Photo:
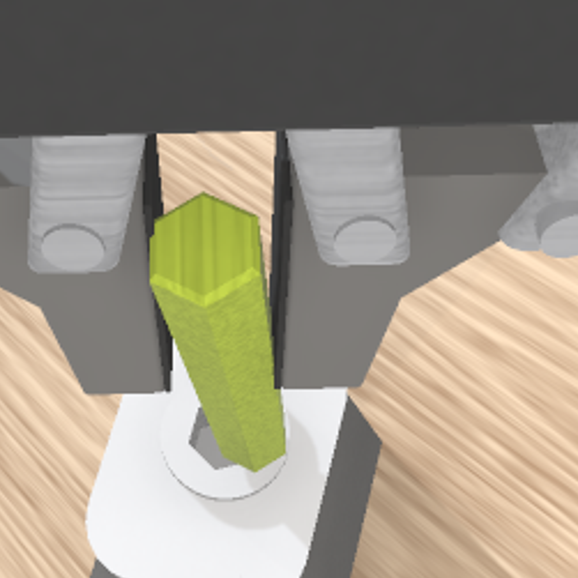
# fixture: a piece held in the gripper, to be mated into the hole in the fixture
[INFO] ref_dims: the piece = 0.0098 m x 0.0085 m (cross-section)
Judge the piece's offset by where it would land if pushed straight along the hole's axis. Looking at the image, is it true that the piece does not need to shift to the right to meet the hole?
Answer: Yes

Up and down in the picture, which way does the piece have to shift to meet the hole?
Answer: Up

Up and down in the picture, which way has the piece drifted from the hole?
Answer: Down

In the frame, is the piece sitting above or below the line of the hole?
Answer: Below

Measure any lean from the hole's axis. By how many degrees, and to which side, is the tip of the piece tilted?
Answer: 5° to the right

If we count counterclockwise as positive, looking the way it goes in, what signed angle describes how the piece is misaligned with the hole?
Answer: 17°

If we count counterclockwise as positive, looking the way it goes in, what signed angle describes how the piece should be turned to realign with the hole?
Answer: -17°
